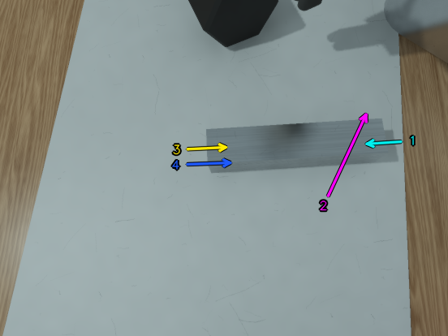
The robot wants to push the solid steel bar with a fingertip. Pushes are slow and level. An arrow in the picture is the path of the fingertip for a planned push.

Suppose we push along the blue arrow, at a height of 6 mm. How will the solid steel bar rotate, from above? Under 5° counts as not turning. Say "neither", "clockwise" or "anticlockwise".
neither
